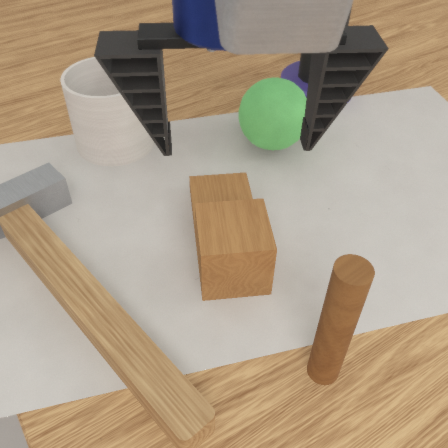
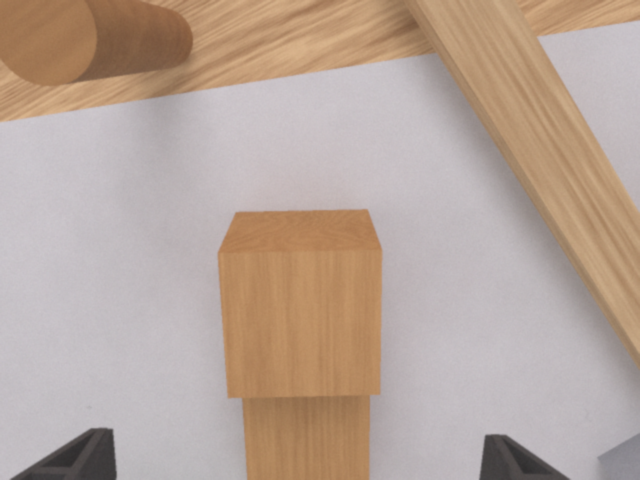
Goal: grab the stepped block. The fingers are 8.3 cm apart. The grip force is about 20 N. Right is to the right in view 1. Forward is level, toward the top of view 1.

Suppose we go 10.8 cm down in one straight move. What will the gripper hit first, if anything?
Nothing
